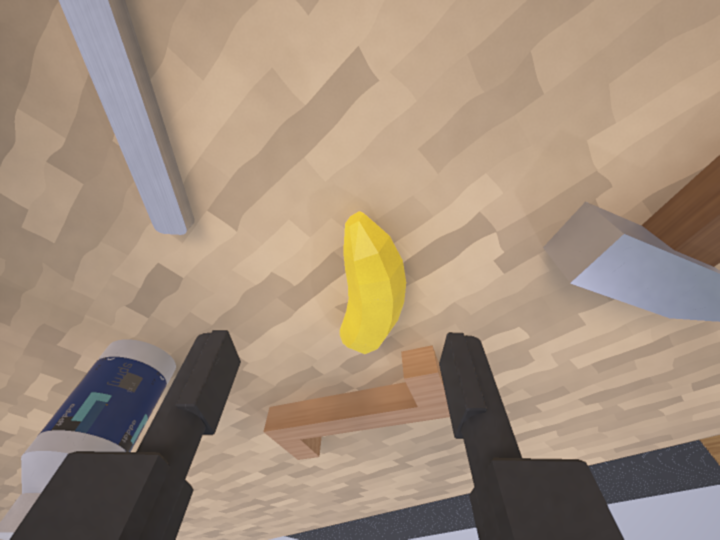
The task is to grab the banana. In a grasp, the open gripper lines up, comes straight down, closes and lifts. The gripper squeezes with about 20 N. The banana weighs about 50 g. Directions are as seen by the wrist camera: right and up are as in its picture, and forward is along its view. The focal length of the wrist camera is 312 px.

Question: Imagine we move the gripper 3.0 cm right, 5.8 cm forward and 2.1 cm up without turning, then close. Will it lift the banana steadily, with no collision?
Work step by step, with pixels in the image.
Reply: Open fingertips: [328, 285] and [468, 286]
Their height above the table: 1.0 cm
Way in: clear.
The fingers overlap it by 1.8 cm from their tips.
Width at the pads: 3.2 cm
Once gripped, the pads press on it head-on.
Weight: about 50 g
Center of mass: [370, 299], 0.7 cm horizontally from the middle of where it's gripped
The pads can hold that.
Answer: Yes.

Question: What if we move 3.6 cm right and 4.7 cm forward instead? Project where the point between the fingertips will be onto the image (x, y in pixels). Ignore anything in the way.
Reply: [410, 326]

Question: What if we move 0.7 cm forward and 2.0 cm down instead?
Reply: [339, 390]

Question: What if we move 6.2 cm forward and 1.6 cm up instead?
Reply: [345, 294]

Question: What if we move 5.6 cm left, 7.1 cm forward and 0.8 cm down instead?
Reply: [256, 331]
